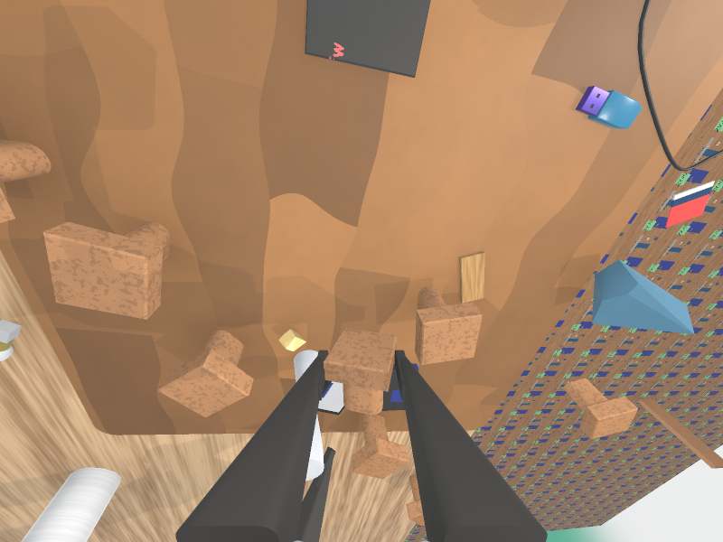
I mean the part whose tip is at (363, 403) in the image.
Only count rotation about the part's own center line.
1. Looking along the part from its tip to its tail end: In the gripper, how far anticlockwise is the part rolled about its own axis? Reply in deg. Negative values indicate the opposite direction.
14

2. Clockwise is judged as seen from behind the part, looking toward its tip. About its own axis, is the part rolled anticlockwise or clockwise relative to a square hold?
Clockwise

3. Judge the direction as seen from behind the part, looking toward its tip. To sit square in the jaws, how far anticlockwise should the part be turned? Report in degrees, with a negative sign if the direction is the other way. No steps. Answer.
14

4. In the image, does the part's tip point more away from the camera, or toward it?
Away

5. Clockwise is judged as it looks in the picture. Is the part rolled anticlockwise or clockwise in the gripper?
Clockwise
